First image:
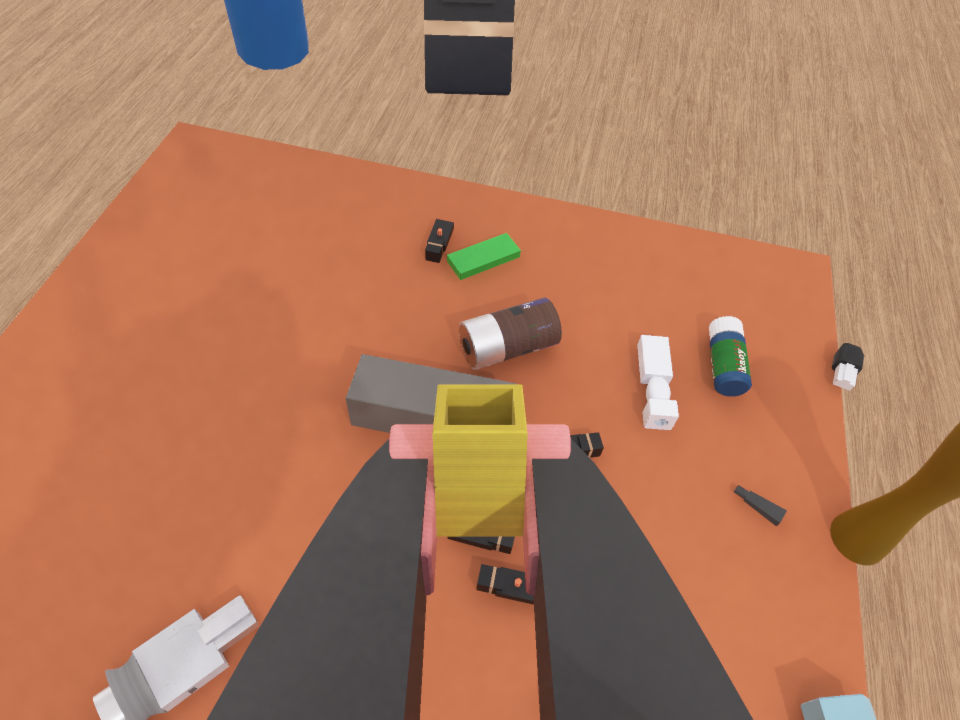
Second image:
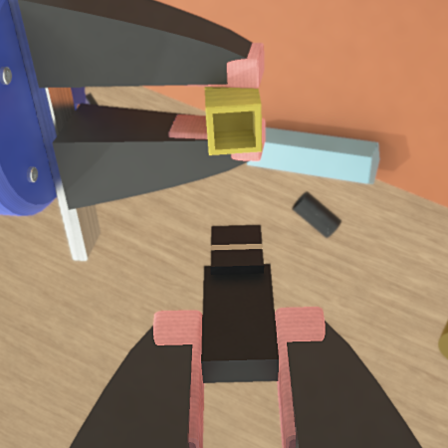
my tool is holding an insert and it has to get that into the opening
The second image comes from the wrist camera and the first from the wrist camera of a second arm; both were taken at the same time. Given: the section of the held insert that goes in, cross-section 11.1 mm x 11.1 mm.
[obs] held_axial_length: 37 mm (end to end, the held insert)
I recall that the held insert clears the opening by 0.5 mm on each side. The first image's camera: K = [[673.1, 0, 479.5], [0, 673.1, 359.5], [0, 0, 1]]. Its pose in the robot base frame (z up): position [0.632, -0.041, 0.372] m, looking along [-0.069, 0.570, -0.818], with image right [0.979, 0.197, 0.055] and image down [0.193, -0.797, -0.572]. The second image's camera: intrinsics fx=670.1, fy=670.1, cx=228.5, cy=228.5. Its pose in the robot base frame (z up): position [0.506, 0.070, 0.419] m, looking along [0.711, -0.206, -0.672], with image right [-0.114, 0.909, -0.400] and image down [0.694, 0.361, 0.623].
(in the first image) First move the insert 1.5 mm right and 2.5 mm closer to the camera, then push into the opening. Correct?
Not yet. That move goes the wrong way. Tilt the insert's rear end 2° farther from the camera, pivoting on its tip. Move the insert 1.5 mm right and 2.5 mm farther from the camera. Then guide it straight in.
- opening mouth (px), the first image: [479, 405]
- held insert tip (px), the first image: [469, 87]
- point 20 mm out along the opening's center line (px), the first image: [479, 302]
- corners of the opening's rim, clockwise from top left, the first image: [447, 388], [512, 388], [515, 425], [444, 425]
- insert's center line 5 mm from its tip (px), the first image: [469, 47]
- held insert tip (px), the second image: [236, 242]
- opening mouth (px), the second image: [234, 130]
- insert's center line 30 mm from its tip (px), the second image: [239, 344]
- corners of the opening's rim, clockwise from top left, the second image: [212, 113], [254, 110], [255, 147], [215, 150]
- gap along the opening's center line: 53.2 mm
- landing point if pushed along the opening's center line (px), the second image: [225, 126]
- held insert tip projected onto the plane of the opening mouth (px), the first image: [471, 413]
